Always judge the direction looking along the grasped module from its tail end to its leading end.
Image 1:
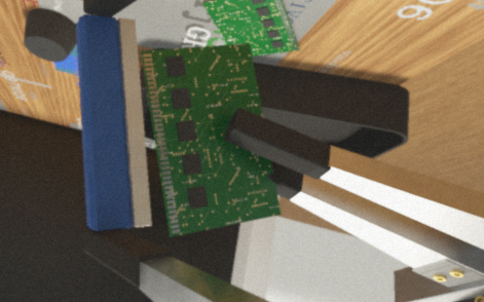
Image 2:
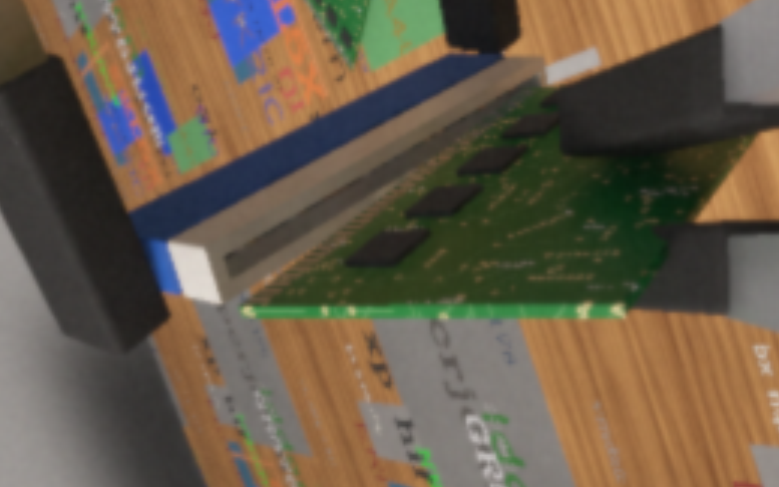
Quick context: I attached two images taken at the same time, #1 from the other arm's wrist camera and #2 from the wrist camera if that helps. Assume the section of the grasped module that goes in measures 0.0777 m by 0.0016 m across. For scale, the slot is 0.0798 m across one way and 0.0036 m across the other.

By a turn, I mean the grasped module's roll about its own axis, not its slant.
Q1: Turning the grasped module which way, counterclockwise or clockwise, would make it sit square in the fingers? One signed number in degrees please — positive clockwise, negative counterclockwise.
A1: 27
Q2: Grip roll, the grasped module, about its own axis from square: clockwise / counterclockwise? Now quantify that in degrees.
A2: 27 degrees counterclockwise
